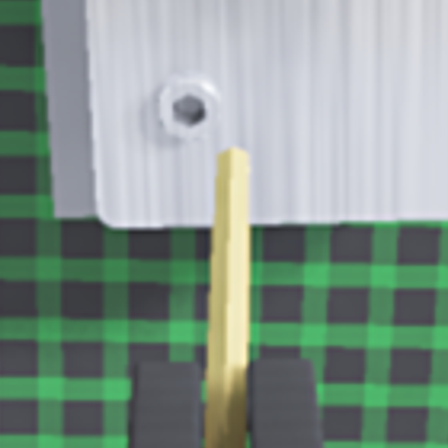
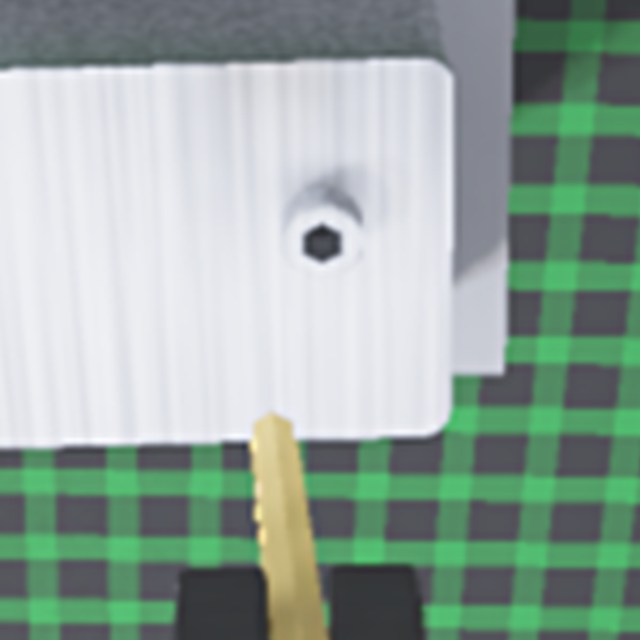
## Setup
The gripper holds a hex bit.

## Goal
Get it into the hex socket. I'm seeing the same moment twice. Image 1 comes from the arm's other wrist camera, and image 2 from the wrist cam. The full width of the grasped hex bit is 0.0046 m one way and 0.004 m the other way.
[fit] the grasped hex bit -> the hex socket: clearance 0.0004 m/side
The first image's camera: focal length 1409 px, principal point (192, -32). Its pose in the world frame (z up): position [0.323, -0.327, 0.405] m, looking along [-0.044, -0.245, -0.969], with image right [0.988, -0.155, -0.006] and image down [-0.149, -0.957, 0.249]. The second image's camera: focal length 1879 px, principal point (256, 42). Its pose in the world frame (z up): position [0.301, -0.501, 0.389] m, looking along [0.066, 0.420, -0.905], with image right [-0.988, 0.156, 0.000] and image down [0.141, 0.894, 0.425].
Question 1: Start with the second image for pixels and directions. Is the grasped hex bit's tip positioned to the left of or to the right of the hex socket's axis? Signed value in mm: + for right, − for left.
-6
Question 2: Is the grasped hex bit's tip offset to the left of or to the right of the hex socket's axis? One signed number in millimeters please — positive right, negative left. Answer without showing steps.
-6
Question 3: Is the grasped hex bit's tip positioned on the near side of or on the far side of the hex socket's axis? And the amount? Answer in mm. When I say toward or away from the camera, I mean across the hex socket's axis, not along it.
4 mm to the far side
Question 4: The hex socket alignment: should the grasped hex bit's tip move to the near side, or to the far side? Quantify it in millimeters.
4 mm to the near side
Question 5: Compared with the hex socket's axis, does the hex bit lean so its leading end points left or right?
left
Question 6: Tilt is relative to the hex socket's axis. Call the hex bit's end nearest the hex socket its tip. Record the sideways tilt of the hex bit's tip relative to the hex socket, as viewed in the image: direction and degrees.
Left, 3°
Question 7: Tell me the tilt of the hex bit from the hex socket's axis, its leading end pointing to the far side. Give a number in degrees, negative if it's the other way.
+16
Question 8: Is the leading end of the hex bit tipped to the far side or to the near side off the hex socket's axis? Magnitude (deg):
16° to the far side
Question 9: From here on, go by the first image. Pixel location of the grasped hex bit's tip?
(232, 159)
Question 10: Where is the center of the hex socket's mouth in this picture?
(189, 110)
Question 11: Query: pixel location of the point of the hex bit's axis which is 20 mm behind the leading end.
(229, 273)
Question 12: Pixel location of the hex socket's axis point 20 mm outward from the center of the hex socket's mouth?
(188, 164)
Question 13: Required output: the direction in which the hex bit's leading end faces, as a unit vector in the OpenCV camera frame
[0.04, -0.51, 0.86]
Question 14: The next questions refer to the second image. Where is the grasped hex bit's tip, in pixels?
(272, 431)
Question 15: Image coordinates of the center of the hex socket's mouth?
(322, 243)
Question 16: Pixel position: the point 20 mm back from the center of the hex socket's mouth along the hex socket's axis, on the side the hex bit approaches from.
(328, 350)
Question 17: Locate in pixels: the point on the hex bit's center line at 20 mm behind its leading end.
(283, 515)
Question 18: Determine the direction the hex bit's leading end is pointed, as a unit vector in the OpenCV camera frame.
[-0.04, -0.15, 0.99]
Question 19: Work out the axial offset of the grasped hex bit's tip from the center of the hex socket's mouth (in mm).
28
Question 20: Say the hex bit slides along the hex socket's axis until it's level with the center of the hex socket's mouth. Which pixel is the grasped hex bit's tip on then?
(270, 274)
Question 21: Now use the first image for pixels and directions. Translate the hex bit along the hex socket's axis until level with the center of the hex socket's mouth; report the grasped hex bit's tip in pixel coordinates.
(228, 85)
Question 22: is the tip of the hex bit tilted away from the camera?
no
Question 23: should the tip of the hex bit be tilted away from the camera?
yes
